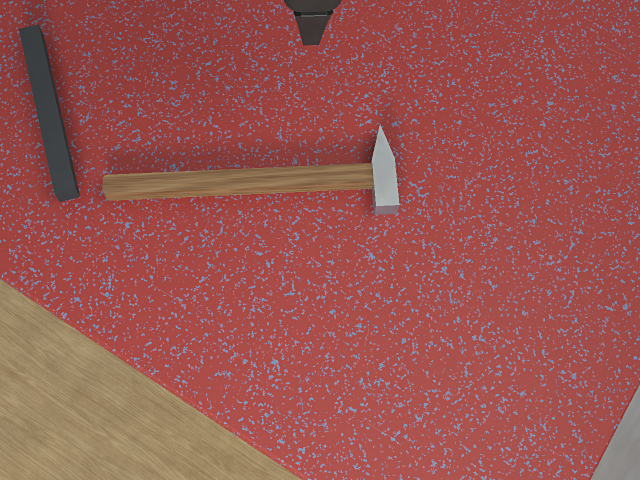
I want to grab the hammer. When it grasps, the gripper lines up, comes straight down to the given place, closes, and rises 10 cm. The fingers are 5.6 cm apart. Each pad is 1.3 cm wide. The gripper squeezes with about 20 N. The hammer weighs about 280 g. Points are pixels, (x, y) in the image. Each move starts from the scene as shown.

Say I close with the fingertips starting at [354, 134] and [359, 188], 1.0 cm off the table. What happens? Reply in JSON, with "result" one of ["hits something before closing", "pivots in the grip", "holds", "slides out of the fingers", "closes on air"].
{"result": "holds"}

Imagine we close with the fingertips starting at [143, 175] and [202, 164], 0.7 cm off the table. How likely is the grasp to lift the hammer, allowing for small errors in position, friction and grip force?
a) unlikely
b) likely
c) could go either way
a

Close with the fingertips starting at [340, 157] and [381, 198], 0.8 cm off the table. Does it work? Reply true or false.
false

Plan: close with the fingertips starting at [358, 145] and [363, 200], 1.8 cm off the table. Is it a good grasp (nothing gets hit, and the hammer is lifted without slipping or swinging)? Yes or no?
No

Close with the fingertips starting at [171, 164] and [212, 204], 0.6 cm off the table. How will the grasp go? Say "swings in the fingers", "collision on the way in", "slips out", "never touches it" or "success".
swings in the fingers

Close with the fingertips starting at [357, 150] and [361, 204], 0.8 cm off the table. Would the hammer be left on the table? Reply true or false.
false

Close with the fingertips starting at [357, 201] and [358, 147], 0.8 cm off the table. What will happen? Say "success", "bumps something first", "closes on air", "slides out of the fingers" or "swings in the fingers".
success

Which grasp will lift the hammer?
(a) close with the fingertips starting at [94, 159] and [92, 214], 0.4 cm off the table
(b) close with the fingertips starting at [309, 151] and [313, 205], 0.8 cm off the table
(b)

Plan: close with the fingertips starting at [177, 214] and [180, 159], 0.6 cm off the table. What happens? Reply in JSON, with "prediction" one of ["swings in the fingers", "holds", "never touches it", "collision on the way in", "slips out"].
{"prediction": "swings in the fingers"}

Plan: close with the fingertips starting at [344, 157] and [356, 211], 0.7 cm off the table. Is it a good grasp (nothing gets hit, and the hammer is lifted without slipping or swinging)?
Yes.

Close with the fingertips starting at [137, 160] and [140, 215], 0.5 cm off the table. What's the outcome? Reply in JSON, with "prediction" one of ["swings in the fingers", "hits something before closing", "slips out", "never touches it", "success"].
{"prediction": "swings in the fingers"}
